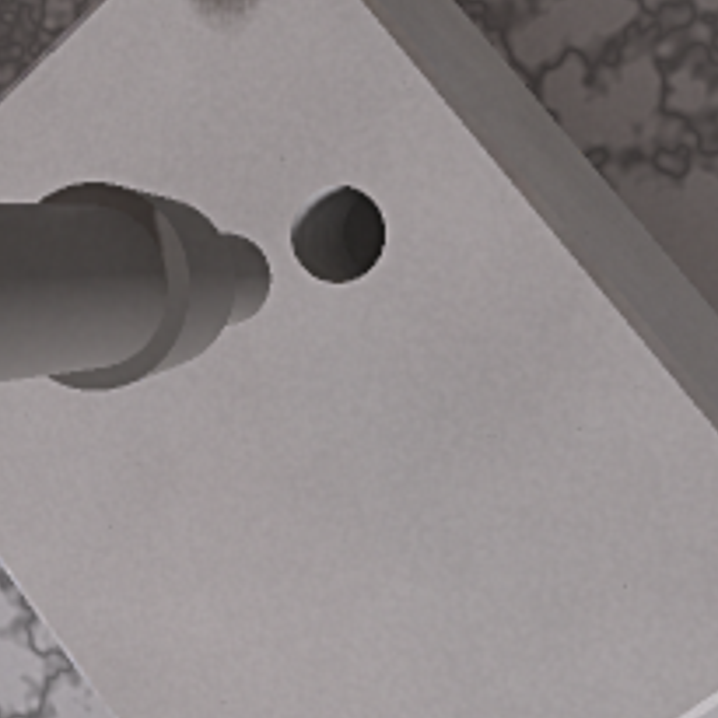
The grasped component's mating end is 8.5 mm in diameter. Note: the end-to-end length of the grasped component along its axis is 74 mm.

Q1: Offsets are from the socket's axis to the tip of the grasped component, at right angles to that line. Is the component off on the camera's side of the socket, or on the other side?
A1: the other side

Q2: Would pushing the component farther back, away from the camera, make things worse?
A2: Yes

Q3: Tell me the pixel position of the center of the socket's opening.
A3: [337, 234]

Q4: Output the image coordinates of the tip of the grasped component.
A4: [229, 279]

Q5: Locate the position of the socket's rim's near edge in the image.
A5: [385, 230]

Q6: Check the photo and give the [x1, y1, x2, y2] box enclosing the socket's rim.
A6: [290, 185, 385, 283]

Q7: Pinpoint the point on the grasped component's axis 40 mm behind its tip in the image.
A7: [44, 289]

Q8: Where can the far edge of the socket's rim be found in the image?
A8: [290, 237]

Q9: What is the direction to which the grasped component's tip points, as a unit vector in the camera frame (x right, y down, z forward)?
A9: [0.44, -0.08, 0.89]

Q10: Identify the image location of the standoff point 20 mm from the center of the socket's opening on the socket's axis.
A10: [273, 236]

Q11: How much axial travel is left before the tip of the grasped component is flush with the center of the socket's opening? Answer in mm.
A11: 15.7 mm

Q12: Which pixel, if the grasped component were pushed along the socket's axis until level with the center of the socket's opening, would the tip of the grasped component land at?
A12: [282, 274]

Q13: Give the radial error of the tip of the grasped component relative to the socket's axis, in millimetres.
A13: 6.9 mm
